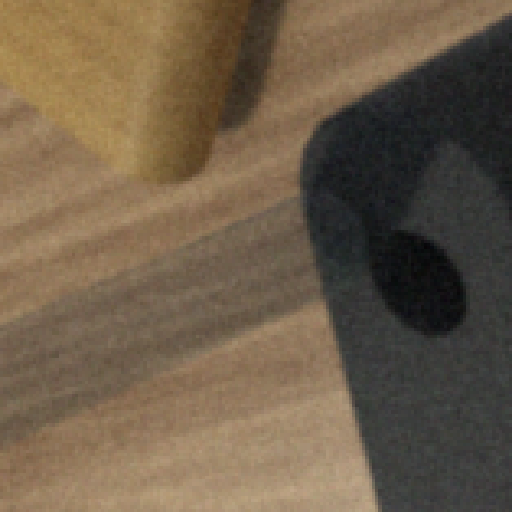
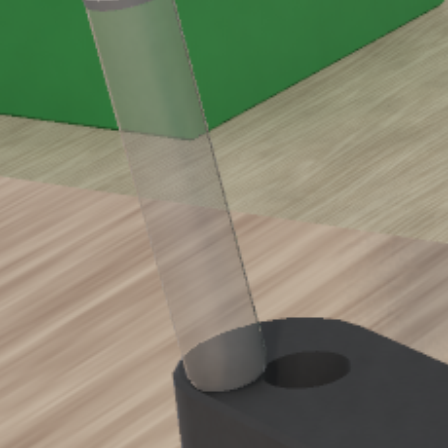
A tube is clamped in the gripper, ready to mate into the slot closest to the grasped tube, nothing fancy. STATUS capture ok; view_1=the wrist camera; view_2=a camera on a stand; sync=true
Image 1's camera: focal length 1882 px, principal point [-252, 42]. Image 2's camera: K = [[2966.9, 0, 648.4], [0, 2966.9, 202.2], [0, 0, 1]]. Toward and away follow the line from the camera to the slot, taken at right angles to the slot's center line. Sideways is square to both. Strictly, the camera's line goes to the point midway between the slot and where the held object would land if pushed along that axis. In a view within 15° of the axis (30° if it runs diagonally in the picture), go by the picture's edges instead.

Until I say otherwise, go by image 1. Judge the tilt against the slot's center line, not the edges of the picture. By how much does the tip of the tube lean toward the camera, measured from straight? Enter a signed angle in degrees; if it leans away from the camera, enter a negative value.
5.2°
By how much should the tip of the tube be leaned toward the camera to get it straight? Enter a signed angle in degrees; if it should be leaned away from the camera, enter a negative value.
-5.2°
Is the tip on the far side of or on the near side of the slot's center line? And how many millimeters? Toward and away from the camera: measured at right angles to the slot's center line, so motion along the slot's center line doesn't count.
4 mm to the far side
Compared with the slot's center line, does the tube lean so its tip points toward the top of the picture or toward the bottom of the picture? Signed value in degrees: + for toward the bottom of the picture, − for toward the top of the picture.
5.8
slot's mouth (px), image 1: [417, 283]
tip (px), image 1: [335, 234]
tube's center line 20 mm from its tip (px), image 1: [137, 324]
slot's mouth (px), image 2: [306, 369]
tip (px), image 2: [229, 373]
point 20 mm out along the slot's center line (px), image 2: [286, 178]
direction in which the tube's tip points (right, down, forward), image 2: [0.18, 0.90, 0.40]
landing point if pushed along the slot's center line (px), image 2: [230, 379]
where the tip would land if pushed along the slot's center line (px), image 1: [340, 231]
